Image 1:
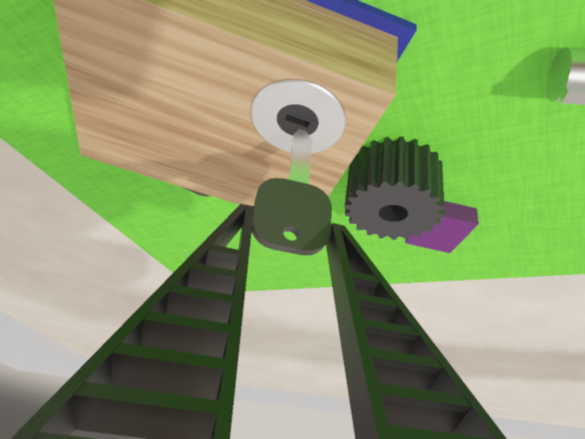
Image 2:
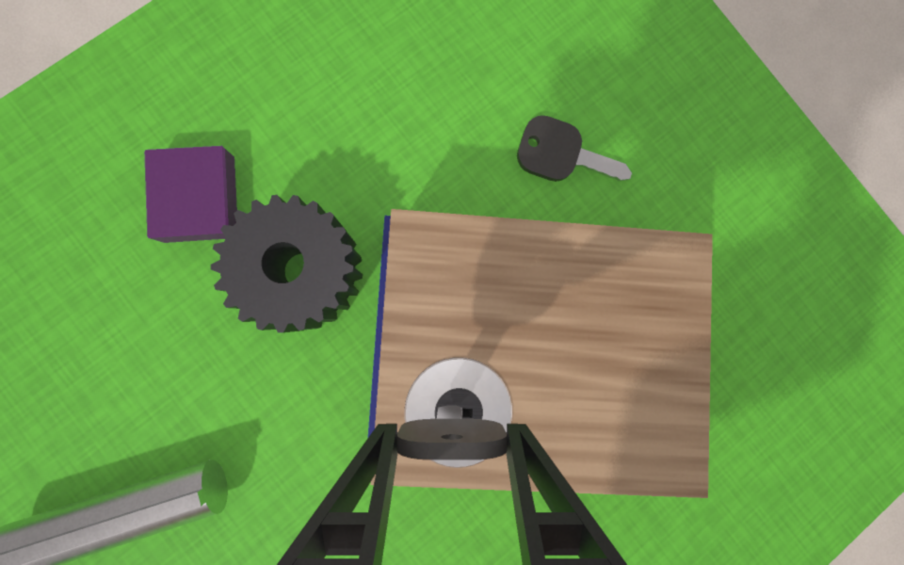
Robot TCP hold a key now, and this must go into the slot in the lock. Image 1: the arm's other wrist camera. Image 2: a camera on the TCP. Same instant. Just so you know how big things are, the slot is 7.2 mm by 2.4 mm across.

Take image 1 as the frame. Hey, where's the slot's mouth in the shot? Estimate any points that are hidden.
(297, 121)
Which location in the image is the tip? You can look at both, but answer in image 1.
(301, 132)
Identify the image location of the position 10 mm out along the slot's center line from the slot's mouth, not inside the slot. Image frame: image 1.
(292, 145)
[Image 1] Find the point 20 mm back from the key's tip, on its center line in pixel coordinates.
(295, 185)
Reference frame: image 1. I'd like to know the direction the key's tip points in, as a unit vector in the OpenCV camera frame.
[0.09, -0.84, 0.54]
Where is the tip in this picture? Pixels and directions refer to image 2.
(452, 409)
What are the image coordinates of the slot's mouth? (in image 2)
(458, 412)
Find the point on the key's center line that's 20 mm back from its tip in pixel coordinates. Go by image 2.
(452, 426)
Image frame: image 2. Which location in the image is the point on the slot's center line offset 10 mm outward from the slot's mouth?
(462, 420)
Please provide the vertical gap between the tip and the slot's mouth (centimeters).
0.2
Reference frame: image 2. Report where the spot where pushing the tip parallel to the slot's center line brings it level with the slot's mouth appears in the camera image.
(451, 407)
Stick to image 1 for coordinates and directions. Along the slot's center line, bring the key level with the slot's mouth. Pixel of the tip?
(302, 126)
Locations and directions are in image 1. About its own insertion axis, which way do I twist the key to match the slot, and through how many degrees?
Clockwise, through 3.6 degrees.
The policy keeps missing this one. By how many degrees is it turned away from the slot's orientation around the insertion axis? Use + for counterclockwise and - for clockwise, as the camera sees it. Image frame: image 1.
3.6°
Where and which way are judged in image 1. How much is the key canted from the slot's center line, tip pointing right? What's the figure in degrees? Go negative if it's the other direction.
-4.0
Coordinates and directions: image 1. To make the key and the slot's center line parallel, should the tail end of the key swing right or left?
Left
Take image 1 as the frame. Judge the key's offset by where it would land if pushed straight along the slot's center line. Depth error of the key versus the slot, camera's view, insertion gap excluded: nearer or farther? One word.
farther
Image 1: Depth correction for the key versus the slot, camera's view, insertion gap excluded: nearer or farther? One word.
nearer
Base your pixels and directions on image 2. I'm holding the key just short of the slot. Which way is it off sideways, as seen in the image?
Left.
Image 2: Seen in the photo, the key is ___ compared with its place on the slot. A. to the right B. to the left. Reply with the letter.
B
